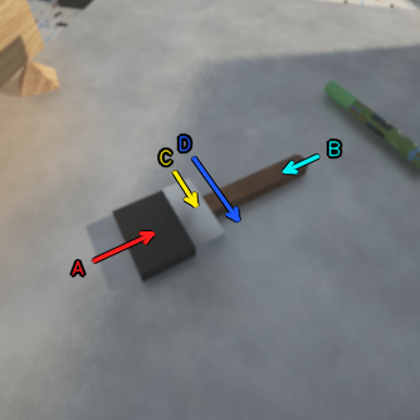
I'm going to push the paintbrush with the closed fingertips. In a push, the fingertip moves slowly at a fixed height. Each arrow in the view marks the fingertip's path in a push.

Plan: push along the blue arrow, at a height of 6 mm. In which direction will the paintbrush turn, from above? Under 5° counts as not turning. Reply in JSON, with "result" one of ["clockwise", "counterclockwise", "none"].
{"result": "clockwise"}

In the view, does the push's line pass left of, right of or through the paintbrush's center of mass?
Right of it

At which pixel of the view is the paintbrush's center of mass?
(200, 210)

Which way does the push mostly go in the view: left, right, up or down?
down

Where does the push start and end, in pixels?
From (194, 158) to (237, 219)
